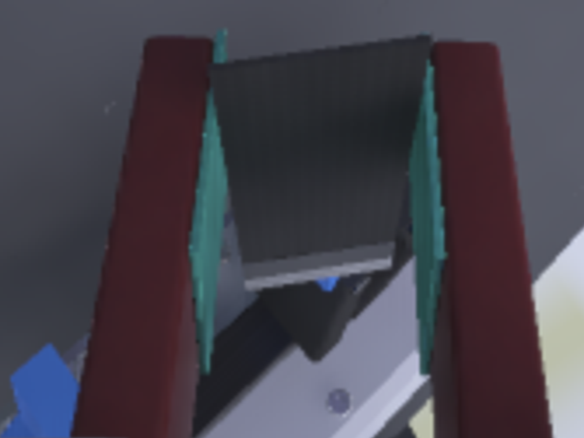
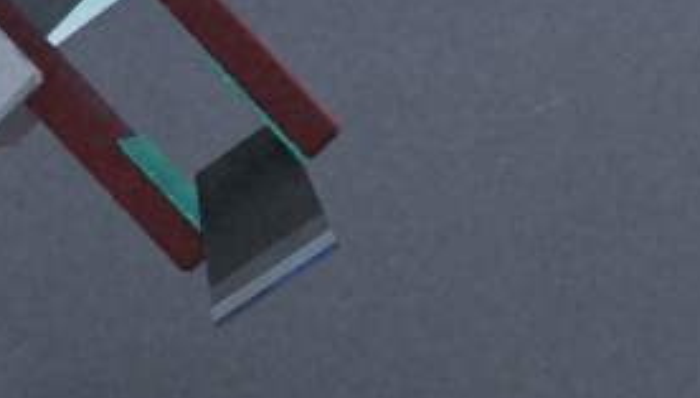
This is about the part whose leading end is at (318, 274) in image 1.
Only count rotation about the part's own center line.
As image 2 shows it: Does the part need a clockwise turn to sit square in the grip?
No

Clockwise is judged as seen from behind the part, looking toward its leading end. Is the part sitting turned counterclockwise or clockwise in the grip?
Counterclockwise
